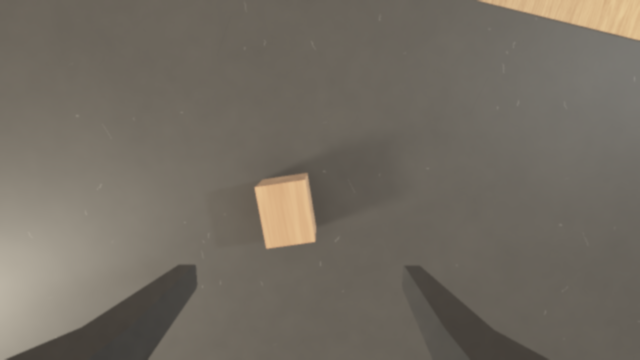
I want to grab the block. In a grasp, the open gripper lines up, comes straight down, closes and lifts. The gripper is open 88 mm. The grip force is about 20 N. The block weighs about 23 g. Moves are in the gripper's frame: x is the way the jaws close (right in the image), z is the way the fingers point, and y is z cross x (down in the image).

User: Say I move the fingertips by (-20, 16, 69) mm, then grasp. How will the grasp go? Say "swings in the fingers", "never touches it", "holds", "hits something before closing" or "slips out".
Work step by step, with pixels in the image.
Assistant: Open fingertips: (208, 248) and (344, 248)
Their height above the table: 33 mm
Way in: clear.
Between the pads: nothing. They close 4 mm short of it.
Answer: never touches it
